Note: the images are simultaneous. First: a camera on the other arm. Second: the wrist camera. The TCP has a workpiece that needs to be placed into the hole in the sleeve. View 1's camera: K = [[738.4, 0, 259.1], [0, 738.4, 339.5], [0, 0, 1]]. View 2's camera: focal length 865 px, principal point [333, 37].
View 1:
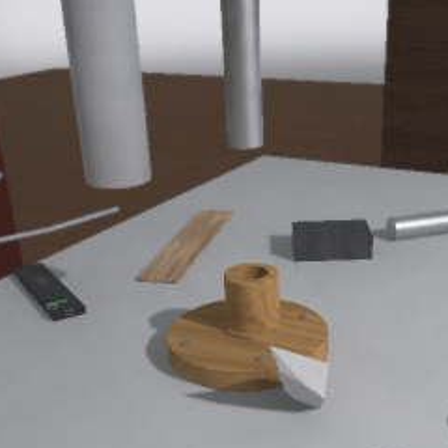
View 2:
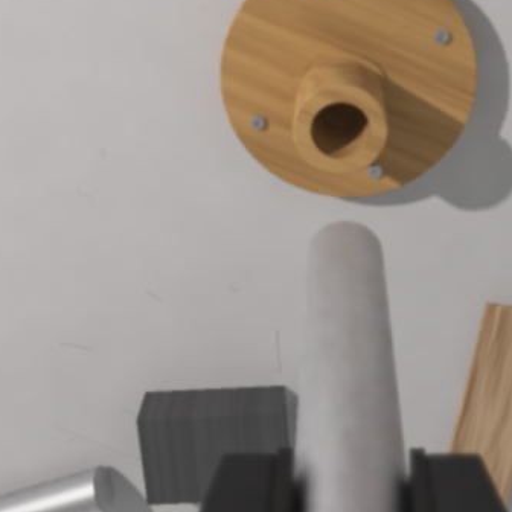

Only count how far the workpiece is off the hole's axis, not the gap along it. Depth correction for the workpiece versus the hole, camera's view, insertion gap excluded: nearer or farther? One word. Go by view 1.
nearer
